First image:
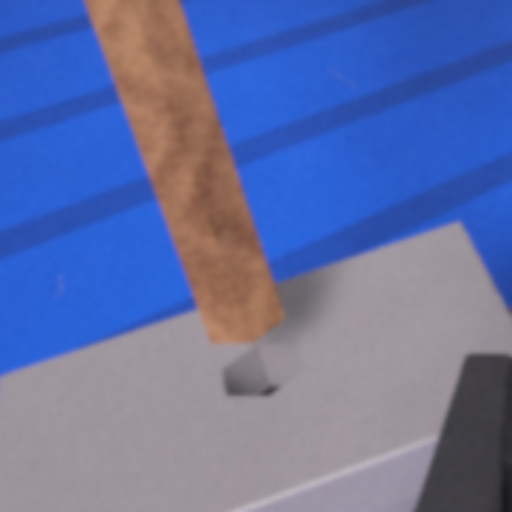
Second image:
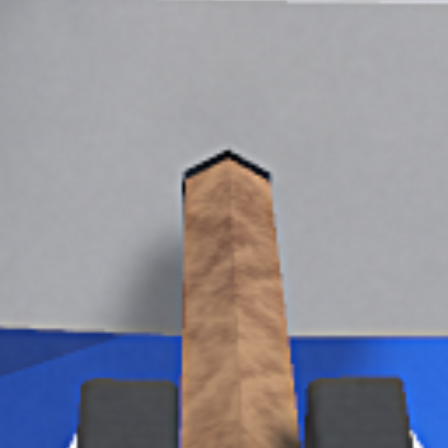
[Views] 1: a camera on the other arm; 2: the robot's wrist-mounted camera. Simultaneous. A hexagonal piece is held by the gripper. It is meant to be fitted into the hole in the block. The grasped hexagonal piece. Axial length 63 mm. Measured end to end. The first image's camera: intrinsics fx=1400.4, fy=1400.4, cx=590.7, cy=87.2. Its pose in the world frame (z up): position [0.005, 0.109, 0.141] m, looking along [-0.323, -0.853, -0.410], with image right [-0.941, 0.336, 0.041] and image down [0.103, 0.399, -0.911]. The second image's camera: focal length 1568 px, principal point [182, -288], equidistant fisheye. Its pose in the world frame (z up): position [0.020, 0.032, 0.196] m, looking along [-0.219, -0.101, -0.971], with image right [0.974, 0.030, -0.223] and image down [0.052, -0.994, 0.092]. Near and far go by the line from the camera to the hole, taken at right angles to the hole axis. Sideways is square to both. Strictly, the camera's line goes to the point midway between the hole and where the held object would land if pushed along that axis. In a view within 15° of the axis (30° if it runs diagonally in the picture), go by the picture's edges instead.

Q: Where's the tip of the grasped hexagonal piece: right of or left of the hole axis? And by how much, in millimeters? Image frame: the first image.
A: 0.1 mm right
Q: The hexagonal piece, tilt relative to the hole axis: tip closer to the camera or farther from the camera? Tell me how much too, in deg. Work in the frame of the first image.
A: 0 degrees
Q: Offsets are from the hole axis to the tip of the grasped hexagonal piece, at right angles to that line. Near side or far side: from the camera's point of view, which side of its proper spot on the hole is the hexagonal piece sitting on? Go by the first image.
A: Near side
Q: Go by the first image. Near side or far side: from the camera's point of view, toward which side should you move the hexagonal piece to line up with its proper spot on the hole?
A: Far side
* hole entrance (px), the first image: [262, 369]
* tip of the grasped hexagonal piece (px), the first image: [246, 322]
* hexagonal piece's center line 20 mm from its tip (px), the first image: [196, 179]
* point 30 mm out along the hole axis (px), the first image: [189, 163]
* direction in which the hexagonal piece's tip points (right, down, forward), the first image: [0.16, 0.87, 0.47]
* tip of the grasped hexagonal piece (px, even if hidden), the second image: [226, 201]
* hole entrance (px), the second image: [226, 195]
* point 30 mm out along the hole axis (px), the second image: [233, 322]
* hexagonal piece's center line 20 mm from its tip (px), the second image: [230, 287]
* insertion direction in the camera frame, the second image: [0.01, -0.10, 0.99]
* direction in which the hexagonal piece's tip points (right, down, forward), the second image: [0.01, -0.10, 0.99]
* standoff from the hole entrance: 9.7 mm
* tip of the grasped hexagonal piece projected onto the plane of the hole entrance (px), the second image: [224, 166]
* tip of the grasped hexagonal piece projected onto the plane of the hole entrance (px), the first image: [269, 385]
